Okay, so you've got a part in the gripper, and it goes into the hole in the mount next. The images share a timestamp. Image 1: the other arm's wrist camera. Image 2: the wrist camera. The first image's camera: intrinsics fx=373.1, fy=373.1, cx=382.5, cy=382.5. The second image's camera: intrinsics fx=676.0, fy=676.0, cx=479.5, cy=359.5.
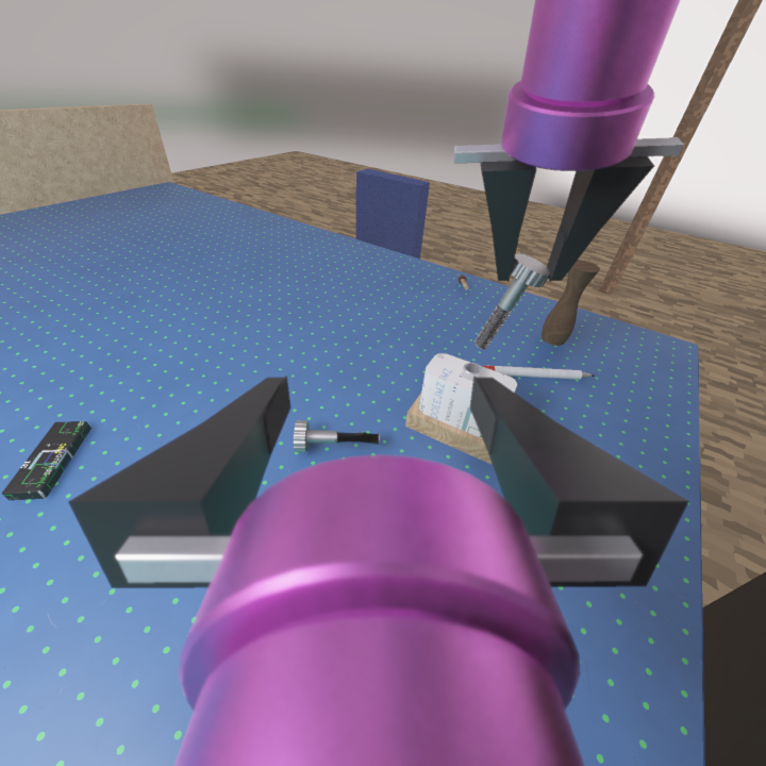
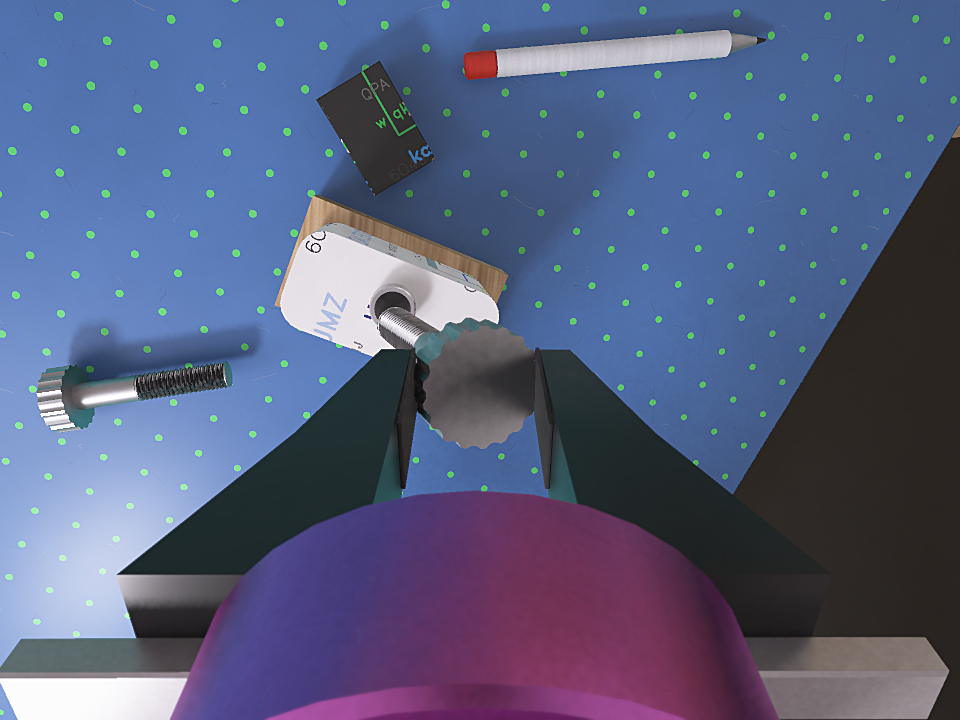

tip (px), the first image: x=480, y=345
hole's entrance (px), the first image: x=472, y=368
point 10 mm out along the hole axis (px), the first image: x=475, y=359
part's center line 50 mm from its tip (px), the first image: x=513, y=294
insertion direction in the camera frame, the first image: [-0.06, 0.75, 0.66]
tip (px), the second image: x=394, y=324
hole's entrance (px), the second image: x=392, y=309
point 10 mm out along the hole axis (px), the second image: x=392, y=314
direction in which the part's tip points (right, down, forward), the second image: [-0.38, -0.24, 0.89]
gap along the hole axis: 25 mm
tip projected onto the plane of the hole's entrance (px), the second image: x=395, y=309
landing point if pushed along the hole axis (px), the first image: x=473, y=368
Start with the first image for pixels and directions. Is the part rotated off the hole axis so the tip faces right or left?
left
